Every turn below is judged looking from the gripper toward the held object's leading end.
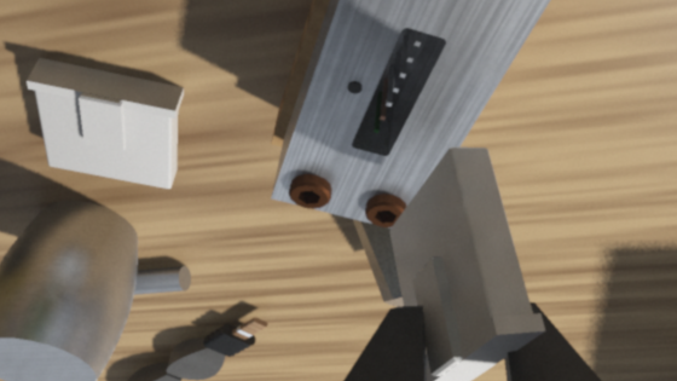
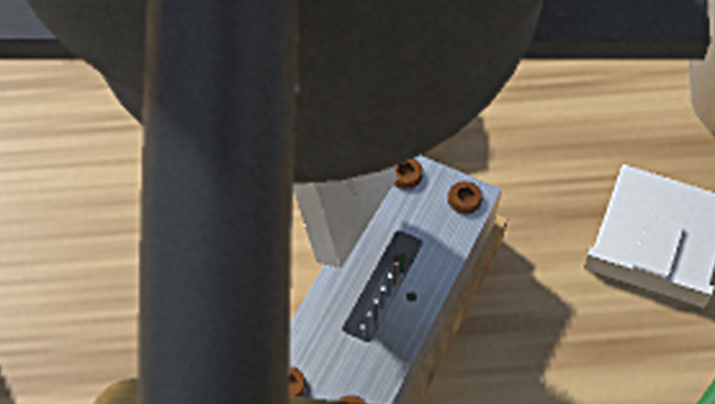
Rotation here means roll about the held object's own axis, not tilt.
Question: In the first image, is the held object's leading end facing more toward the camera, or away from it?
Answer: away

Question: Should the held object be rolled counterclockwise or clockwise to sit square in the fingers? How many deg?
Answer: 23 degrees counterclockwise

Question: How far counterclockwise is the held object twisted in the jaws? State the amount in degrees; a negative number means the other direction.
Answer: -23
